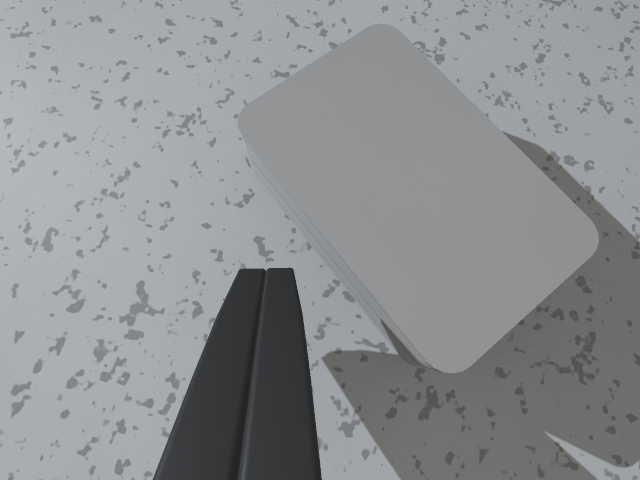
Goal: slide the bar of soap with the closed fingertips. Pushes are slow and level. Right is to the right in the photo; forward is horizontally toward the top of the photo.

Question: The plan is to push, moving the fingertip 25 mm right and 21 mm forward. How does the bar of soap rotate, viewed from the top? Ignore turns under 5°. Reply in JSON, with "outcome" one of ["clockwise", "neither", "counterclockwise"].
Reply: {"outcome": "neither"}

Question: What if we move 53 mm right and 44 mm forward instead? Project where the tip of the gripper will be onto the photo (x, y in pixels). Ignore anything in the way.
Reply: (468, 134)

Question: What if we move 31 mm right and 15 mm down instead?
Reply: (385, 299)

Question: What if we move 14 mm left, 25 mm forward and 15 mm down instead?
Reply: (231, 214)

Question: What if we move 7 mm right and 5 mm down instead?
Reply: (299, 294)
